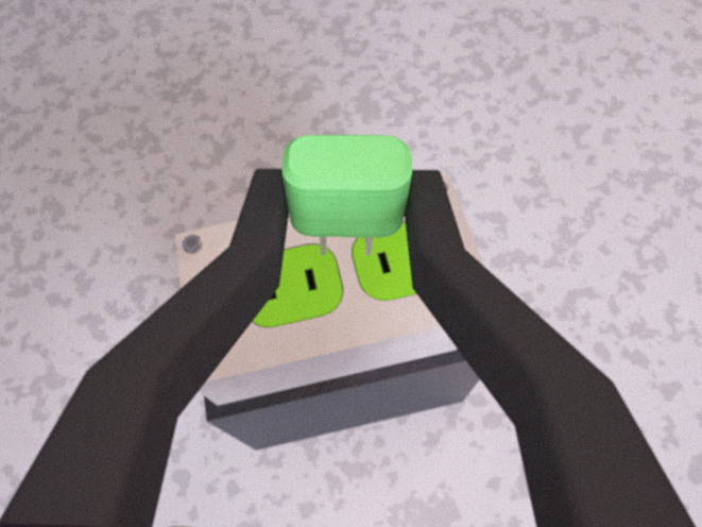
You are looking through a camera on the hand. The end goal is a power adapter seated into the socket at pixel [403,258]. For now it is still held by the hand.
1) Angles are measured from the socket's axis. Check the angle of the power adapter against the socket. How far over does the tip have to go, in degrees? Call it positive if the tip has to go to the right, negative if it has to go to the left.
+2.8°
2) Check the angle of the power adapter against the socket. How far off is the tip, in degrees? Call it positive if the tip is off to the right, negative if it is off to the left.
-2.8°
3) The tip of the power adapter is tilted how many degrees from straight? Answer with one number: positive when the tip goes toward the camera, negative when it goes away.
+2.6°
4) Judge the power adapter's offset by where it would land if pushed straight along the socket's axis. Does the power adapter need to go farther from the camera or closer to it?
Farther from the camera, by 4.1 mm.
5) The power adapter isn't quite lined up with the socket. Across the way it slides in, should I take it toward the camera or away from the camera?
away
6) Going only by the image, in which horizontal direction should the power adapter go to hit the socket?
Rightward
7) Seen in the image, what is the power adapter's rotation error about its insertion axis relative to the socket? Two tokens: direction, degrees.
clockwise 13.6
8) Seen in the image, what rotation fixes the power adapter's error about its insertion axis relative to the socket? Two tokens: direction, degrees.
anticlockwise 13.6
